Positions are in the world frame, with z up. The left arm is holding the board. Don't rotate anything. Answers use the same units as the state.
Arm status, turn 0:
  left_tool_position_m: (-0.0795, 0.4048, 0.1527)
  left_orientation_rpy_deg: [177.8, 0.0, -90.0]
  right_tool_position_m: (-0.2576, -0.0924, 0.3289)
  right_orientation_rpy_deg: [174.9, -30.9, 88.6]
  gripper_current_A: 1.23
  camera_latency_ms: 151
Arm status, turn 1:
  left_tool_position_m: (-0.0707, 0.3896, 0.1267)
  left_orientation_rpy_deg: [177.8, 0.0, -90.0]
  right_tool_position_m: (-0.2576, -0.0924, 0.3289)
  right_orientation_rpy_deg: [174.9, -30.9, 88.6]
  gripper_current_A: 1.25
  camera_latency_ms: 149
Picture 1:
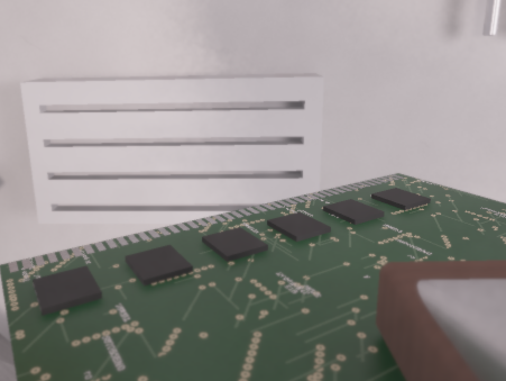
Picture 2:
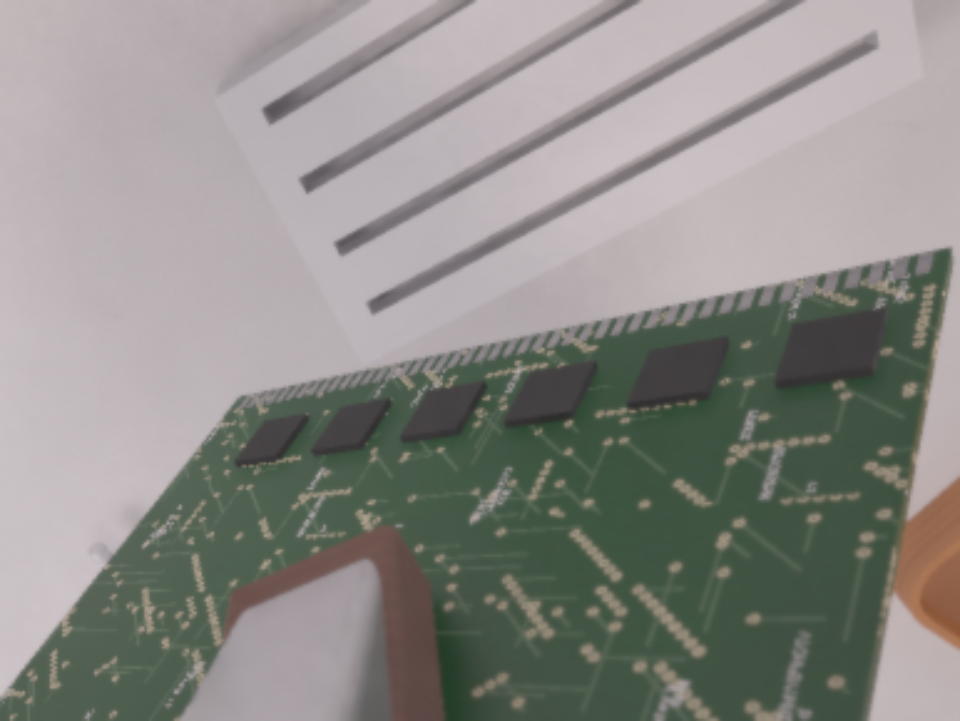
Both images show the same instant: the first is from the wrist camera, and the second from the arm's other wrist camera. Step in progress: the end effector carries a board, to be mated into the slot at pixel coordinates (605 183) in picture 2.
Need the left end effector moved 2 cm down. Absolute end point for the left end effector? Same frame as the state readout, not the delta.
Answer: (-0.0707, 0.3896, 0.1067)
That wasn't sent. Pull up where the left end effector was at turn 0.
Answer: (-0.0795, 0.4048, 0.1527)
